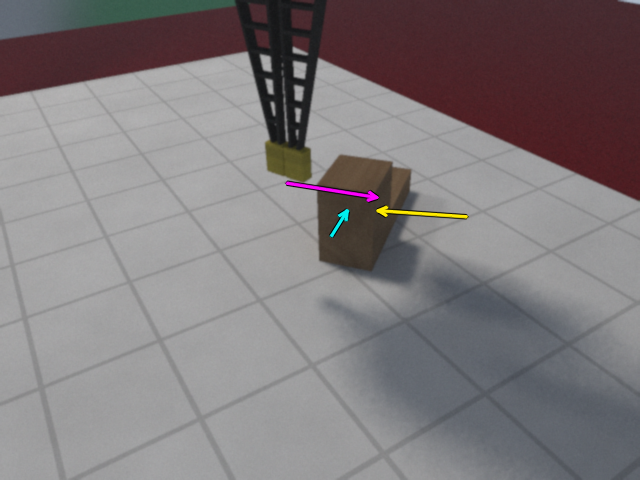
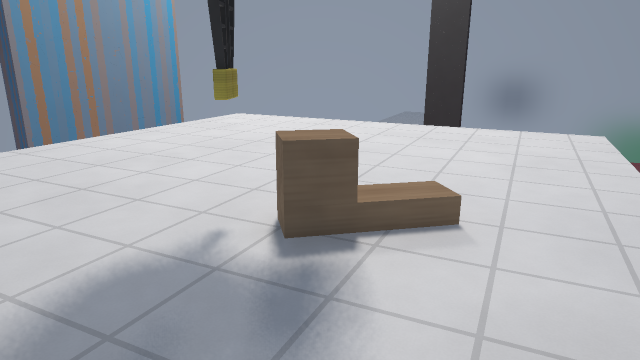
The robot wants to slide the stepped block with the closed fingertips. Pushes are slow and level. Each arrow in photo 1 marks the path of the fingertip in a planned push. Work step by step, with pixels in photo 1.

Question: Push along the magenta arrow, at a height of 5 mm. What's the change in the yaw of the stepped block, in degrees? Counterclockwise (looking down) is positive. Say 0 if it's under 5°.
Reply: Center of mass: (363, 206)
Path: (287, 183) to (376, 197)
Looking along the push, its line passes 36 mm left of the center of mass.
Pushing on the left turns it clockwise.
Answer: -25
